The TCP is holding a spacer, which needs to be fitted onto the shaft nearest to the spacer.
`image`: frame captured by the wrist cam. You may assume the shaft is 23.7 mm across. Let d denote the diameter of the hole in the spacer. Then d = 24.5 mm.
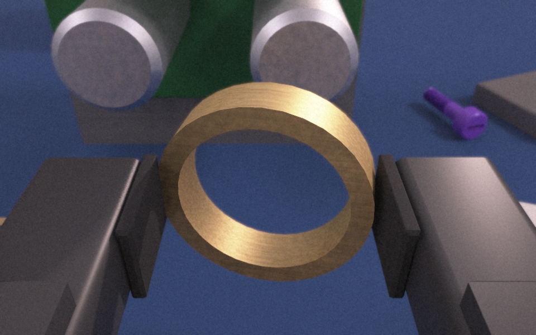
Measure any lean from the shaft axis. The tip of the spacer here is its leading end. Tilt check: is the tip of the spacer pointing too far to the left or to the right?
right
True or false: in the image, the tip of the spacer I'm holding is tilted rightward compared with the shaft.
True
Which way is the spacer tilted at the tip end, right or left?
Right
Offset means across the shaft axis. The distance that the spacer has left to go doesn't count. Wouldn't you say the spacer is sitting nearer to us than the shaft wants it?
No
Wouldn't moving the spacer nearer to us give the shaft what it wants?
Yes
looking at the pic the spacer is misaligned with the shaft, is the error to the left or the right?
to the left
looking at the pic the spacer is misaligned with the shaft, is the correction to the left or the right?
to the right
